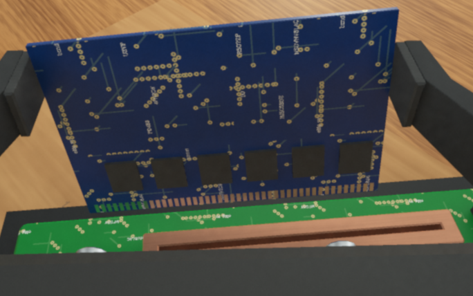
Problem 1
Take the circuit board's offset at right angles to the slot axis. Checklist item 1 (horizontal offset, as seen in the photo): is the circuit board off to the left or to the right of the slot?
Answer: Left
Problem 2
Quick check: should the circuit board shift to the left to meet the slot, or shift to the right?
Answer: It should shift to the right.
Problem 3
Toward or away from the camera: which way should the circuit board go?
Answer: Toward the camera
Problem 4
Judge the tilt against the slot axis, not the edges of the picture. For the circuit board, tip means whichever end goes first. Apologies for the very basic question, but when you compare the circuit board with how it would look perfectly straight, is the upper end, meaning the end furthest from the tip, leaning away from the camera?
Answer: Yes
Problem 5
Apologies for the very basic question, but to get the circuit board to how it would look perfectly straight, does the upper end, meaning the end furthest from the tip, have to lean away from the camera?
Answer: No
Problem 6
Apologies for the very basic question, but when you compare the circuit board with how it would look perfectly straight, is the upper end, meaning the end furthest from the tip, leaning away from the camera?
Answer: Yes
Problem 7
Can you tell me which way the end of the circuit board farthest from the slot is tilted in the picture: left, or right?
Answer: Left
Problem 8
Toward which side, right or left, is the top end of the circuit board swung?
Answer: left
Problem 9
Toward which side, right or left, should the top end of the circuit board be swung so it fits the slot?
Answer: right
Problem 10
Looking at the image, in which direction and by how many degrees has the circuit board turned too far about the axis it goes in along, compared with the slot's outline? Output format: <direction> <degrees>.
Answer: clockwise 4
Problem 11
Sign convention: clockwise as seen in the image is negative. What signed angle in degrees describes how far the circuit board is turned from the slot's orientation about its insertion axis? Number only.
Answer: -4
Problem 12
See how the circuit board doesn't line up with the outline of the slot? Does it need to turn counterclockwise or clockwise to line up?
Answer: counterclockwise
